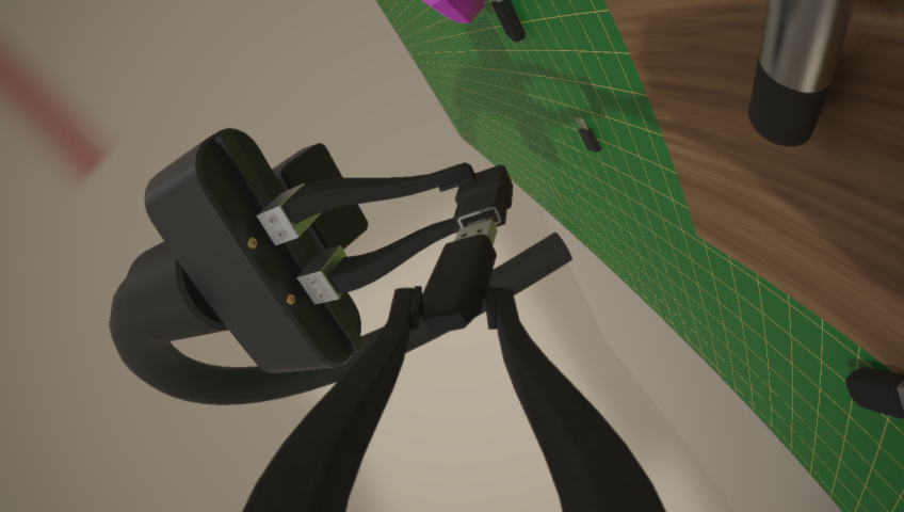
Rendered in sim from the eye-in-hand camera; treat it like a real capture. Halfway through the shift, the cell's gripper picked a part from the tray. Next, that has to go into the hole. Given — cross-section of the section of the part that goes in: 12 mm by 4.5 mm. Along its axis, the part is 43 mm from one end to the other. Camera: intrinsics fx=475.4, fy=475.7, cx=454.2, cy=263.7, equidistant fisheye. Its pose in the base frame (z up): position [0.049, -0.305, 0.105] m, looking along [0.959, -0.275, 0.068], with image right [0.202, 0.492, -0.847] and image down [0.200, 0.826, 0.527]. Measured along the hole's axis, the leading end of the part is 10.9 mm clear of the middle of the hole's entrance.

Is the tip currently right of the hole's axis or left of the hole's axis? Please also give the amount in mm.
0.2 mm right
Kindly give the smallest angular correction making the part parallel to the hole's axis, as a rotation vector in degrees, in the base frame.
[-4, -5, 0]
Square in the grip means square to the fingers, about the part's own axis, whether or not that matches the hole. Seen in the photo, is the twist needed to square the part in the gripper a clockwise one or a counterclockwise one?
It's a clockwise twist.
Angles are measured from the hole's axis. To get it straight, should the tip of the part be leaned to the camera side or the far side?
Lean it 4° to the far side.
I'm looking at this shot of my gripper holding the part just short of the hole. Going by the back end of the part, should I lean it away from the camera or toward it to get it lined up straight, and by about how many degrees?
Toward the camera, 4°
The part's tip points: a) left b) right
b
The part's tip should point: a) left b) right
a
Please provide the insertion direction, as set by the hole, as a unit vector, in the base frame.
[0.71, -0.61, -0.35]
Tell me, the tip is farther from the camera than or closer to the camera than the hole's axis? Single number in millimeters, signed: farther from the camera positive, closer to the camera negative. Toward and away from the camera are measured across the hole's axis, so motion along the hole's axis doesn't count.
-2.6
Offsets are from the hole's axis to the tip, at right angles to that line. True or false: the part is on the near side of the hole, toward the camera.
True
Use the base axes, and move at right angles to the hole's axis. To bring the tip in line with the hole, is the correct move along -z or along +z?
+z
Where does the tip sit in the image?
x=478, y=229
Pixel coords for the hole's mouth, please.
x=479, y=220
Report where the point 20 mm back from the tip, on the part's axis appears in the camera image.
x=464, y=266
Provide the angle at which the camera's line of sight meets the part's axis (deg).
34
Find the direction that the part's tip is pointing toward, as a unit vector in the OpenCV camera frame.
[0.24, -0.58, 0.78]
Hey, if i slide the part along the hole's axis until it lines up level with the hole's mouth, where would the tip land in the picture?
x=481, y=213
